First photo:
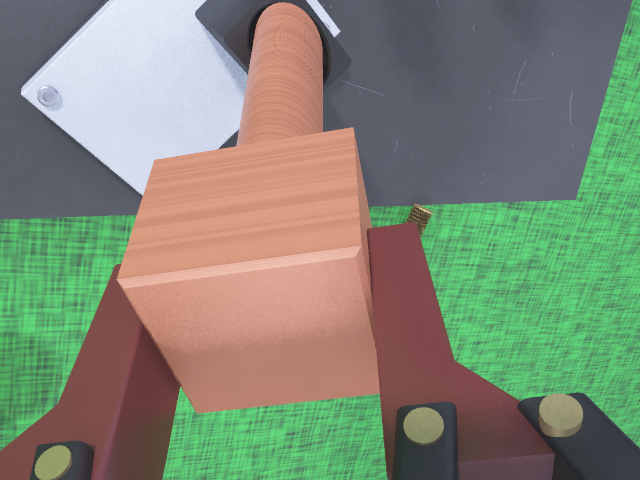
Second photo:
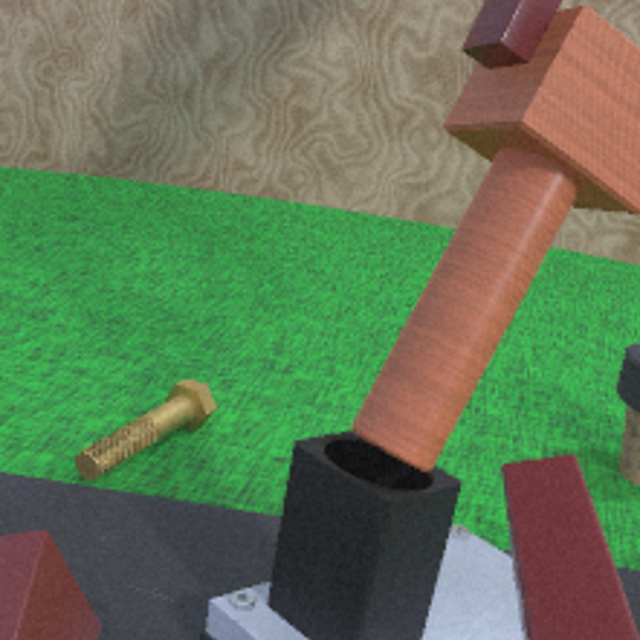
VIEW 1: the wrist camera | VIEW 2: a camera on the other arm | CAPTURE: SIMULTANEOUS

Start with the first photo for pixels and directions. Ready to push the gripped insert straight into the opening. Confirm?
No. Tilt the gripped insert's back end 19° to the right and 15° toward the top of the picture, pivoting on its tip. Turn it 25° anticlockwise, as seen from its back end. Move the gripped insert 2 mm to the right and 2 mm toward the bottom of the picture. Then slide it straight in.
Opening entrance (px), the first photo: [290, 51]
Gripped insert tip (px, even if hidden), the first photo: [289, 46]
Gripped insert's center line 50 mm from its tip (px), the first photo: [280, 157]
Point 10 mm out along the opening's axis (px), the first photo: [301, 58]
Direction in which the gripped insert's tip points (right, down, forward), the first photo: [0.00, -0.68, 0.73]
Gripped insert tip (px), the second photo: [389, 450]
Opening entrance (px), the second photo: [377, 461]
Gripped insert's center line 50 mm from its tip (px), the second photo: [498, 244]
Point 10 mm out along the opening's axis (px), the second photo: [386, 419]
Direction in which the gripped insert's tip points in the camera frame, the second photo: [-0.47, 0.88, 0.11]
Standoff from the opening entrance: 4 mm
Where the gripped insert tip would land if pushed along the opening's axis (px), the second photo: [385, 466]
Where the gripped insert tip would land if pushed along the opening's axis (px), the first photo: [284, 43]
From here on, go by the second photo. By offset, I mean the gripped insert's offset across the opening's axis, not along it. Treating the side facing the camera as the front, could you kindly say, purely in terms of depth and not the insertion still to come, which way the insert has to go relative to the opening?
Toward the back
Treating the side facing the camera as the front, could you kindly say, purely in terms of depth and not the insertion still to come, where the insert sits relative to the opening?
In front of it
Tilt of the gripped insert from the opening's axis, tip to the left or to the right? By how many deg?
Left, 16°
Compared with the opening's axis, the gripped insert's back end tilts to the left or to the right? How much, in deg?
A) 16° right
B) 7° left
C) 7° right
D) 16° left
A
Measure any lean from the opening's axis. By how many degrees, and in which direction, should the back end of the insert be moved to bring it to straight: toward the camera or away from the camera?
19°, toward the camera
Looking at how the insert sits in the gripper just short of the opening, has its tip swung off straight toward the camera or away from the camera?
Its tip has swung 19° toward the camera.
